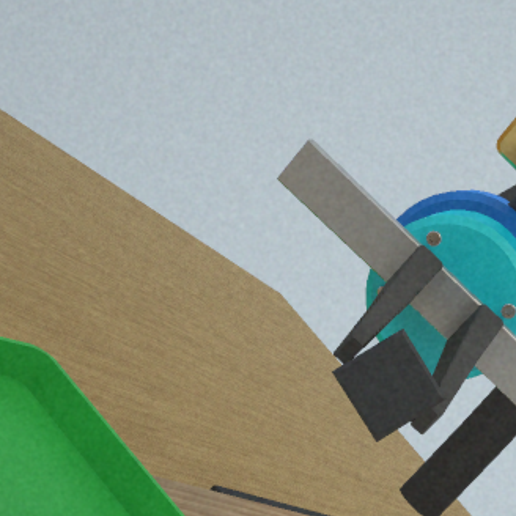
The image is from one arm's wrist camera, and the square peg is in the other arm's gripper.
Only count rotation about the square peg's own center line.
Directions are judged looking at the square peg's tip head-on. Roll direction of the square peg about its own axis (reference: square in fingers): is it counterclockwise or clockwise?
Clockwise
